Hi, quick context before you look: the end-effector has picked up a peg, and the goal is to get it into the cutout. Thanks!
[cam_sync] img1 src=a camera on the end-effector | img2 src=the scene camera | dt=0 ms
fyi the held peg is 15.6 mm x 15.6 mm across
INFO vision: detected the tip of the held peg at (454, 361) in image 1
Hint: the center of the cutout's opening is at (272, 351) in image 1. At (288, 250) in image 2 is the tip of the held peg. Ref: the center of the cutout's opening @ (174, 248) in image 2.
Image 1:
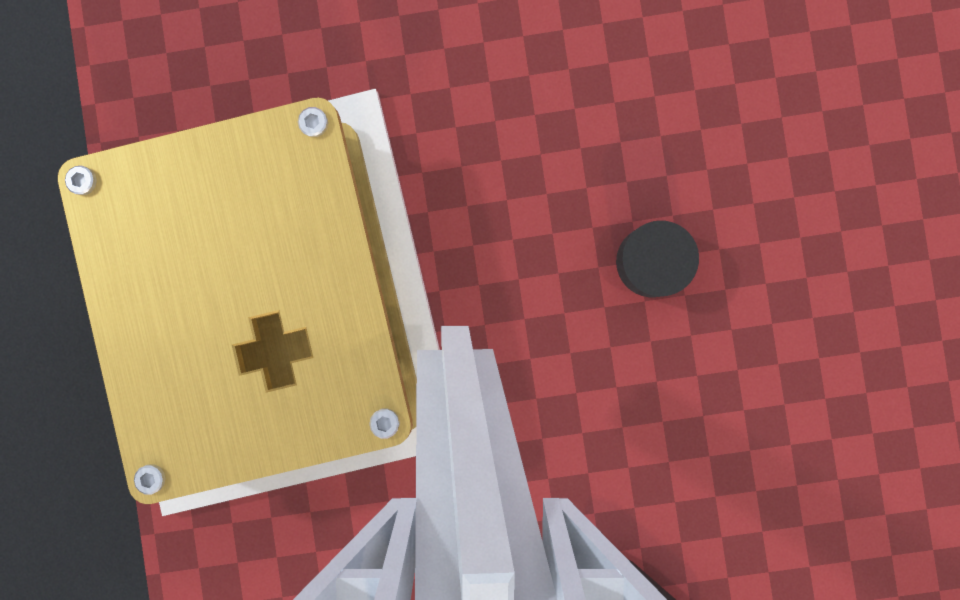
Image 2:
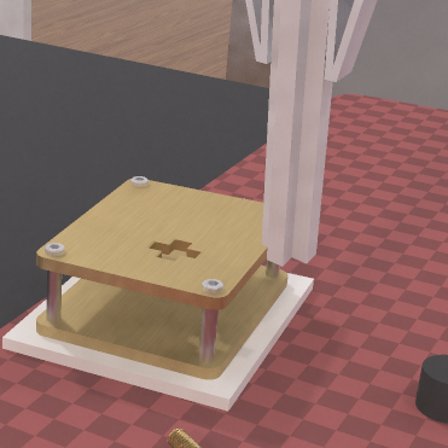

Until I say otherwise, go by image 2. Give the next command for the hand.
Tilt the peg's back end 3° right and 17° to the far side, pivoting on its leading end. Turn it 14° counterclockwise, as seen from its back end. Shift the peg 35.2 mm left and 22.5 mm to the far side. Then push it straight in.
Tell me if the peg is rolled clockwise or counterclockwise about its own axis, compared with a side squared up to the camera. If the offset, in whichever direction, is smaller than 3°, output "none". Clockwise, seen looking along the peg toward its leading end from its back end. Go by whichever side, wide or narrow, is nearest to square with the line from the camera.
Clockwise
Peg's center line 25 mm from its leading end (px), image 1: (460, 407)
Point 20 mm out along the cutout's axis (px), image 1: (244, 355)
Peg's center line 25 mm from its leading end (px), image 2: (293, 184)
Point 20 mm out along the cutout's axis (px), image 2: (178, 192)
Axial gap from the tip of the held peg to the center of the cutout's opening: 13.1 mm
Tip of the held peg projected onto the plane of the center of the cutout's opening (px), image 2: (283, 289)
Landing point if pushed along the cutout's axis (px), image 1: (458, 357)
